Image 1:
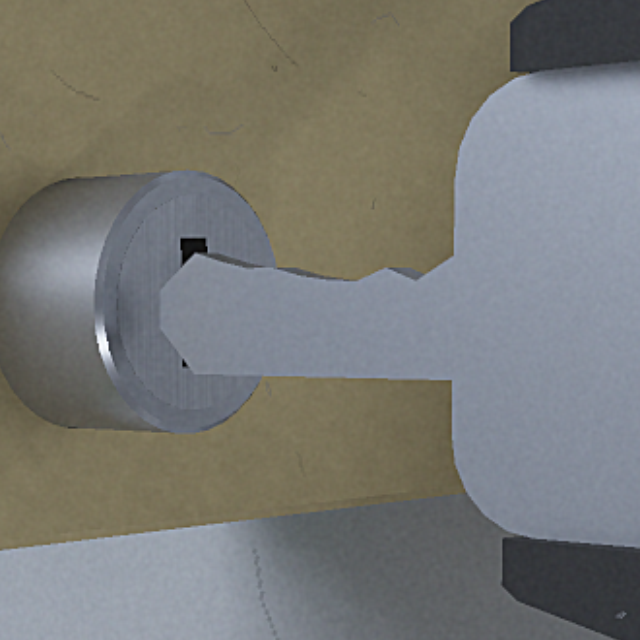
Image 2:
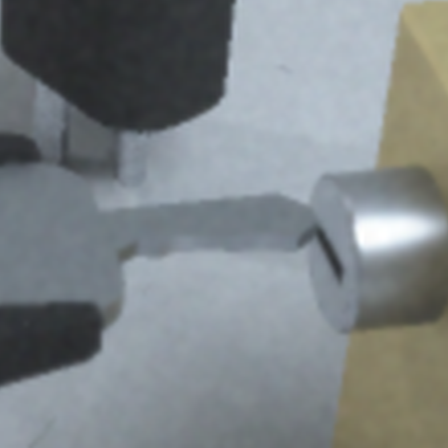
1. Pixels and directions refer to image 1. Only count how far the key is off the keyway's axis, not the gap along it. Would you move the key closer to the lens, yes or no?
No
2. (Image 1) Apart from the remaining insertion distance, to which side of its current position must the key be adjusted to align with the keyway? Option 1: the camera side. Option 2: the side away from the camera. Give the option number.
2
